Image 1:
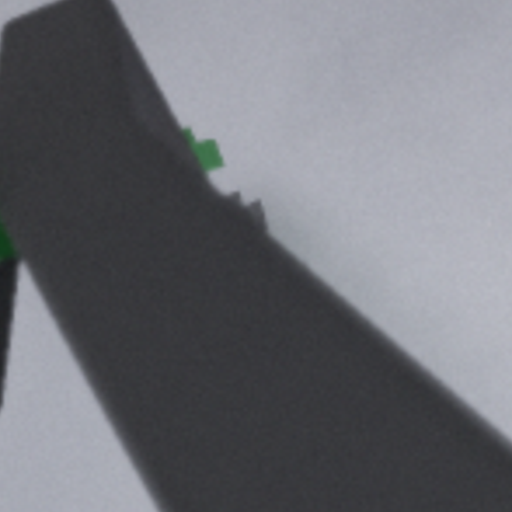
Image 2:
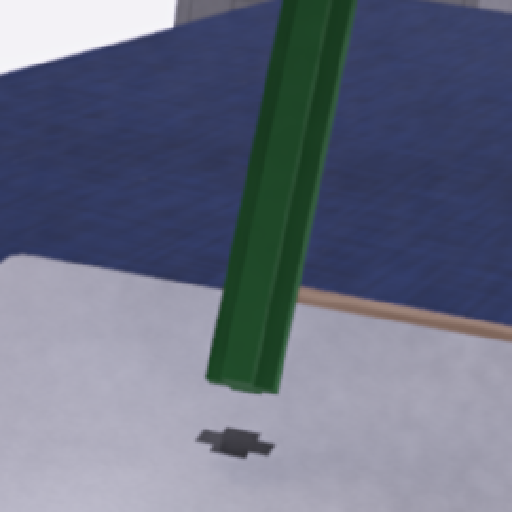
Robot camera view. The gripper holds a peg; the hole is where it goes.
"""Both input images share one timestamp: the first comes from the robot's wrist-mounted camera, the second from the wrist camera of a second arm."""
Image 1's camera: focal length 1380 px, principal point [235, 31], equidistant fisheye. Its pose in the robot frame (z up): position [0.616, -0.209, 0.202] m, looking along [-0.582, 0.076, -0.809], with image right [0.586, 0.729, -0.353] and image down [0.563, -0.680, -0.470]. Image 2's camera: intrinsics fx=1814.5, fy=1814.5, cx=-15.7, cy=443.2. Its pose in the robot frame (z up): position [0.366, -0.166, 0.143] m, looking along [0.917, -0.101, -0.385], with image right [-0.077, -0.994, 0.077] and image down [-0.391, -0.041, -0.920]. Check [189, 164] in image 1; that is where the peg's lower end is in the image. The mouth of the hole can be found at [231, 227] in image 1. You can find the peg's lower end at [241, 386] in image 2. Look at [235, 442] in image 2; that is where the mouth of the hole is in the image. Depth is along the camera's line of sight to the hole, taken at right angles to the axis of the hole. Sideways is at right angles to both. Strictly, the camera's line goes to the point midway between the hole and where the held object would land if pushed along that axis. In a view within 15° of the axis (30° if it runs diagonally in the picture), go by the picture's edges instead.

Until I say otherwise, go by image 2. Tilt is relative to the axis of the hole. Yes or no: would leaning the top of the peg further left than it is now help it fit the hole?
yes

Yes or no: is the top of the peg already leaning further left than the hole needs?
no

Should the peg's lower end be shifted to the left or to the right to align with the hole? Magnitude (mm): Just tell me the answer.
0 mm

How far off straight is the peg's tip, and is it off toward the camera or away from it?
28°, toward the camera

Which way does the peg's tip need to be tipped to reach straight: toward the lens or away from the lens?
Away from the lens, by 28°.

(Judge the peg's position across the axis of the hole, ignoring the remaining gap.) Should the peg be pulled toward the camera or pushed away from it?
pushed

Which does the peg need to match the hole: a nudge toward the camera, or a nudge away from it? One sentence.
It needs a nudge away from the camera.
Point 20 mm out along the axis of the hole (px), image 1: [157, 154]
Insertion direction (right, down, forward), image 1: [0.35, 0.47, 0.81]
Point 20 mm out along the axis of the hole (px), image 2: [261, 262]
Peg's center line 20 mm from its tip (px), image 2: [279, 198]
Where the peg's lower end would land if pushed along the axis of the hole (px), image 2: [231, 458]
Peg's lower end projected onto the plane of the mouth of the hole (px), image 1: [216, 192]

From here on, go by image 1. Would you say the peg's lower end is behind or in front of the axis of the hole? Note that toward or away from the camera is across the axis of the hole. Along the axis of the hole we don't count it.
Behind

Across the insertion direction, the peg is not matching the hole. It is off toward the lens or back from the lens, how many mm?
Back from the lens, 4 mm.
